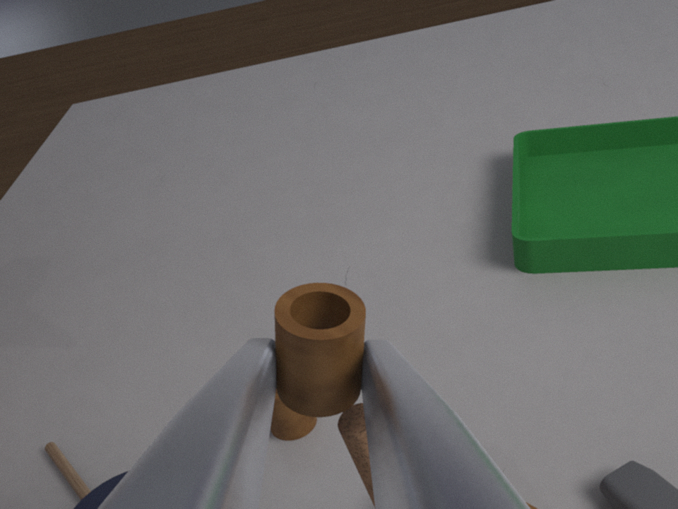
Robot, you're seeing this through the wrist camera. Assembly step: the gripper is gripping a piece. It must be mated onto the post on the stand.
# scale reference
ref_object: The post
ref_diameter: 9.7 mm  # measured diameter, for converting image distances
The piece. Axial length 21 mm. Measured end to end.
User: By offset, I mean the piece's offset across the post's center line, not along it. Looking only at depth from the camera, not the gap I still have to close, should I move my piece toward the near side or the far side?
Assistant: Toward the near side.
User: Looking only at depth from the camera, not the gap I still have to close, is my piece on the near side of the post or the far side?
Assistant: It's on the far side.
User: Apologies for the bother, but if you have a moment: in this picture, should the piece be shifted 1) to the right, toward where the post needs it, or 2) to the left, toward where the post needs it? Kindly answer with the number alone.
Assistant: 1
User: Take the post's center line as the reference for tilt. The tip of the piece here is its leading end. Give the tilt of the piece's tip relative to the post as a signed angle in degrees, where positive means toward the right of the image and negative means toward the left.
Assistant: -18°
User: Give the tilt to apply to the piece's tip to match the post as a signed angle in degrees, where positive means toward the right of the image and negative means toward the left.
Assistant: +18°
